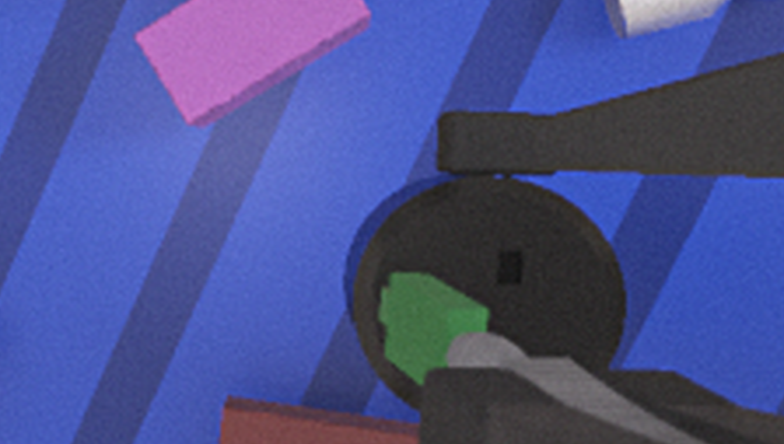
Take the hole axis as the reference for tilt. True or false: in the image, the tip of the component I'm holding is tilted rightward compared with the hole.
False
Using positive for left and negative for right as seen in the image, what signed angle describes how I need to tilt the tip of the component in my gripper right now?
-16°
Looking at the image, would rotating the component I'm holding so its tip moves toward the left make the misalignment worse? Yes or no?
Yes
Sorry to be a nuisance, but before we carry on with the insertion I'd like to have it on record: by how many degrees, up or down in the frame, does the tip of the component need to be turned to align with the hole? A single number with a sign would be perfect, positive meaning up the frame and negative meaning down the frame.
-8°
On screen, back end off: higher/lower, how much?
Lower, 8°
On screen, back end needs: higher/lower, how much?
Higher, 8°
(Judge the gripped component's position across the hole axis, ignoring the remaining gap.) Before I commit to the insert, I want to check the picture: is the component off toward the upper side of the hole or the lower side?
It's off toward the lower side in the picture.
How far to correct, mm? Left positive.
-16.2 mm
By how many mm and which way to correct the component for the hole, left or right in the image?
16.2 mm right
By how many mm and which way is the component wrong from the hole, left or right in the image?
16.2 mm left
